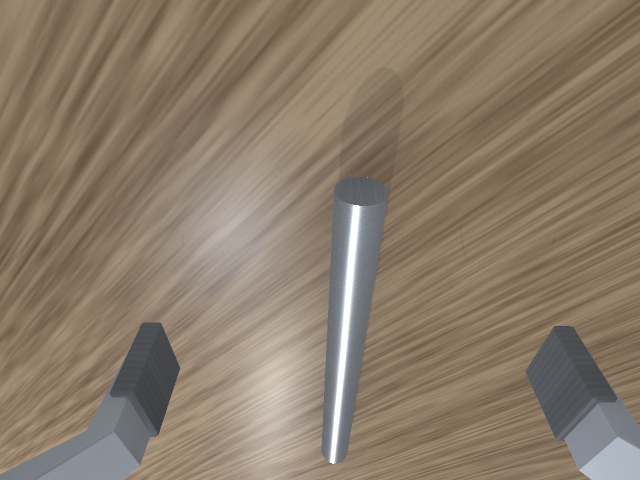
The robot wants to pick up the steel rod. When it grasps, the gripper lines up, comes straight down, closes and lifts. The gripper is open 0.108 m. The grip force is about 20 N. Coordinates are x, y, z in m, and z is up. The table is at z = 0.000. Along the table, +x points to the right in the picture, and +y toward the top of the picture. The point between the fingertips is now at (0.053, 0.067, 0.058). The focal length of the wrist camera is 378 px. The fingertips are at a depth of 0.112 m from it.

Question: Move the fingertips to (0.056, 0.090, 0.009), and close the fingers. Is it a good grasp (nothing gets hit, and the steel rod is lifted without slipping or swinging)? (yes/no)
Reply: no

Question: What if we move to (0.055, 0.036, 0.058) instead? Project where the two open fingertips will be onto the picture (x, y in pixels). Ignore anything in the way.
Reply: (197, 397) and (509, 400)

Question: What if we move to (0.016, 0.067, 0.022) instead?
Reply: (101, 262) and (393, 264)
